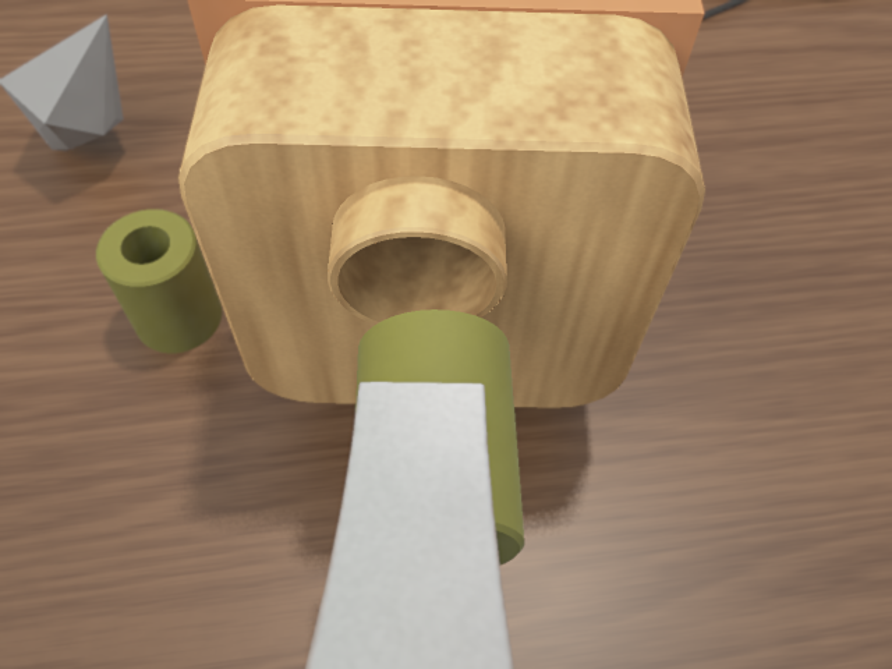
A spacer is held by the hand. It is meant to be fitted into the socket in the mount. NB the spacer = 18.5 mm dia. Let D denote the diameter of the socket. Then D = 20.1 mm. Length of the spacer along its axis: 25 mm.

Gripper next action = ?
Shift the spacer 2 mm left and 1 mm to the near side. Then push it straight in.
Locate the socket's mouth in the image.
(417, 286)
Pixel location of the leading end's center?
(433, 352)
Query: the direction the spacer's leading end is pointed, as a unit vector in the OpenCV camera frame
[-0.02, -0.84, 0.54]
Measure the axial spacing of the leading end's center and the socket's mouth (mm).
9 mm
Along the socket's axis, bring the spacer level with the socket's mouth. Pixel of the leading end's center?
(435, 290)
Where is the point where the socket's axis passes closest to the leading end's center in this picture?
(415, 348)
